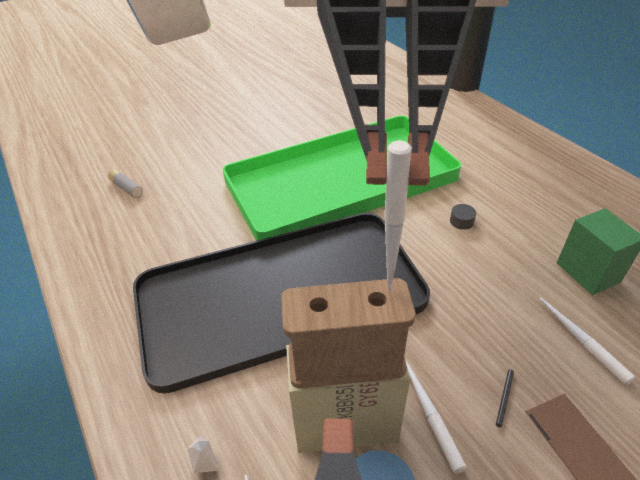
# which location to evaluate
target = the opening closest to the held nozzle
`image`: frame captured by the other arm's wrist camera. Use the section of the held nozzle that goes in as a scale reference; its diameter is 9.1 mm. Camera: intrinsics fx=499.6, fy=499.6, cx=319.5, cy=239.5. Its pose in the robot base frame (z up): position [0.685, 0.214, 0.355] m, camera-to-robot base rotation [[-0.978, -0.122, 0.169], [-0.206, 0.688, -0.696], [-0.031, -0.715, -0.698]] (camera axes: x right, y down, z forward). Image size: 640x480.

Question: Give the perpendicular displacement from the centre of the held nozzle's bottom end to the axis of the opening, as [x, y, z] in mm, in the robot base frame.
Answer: [5.8, 5.6, 0.0]
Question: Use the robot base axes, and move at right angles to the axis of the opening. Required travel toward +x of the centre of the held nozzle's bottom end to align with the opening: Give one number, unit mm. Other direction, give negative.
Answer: 5.8
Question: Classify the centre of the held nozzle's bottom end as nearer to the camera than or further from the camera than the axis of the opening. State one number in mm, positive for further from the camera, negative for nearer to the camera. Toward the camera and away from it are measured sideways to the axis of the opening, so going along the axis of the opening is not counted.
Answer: 5.3
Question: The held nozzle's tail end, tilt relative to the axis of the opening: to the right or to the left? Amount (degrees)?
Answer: left, 1°
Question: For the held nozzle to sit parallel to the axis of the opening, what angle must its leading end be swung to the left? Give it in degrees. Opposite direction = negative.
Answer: 1
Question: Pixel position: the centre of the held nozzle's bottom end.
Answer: (389, 290)
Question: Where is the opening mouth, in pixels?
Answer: (377, 299)
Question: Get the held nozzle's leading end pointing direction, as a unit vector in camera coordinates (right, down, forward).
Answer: [0.05, 0.72, 0.70]
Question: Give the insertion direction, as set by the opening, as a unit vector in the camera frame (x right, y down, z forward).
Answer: [0.03, 0.72, 0.70]
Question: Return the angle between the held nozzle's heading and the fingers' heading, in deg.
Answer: 61°
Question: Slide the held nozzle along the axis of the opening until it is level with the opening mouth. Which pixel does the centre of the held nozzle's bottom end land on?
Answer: (389, 292)
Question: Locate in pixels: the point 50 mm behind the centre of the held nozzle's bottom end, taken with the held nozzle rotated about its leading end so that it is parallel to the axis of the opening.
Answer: (396, 222)
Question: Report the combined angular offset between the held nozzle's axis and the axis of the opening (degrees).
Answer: 1°
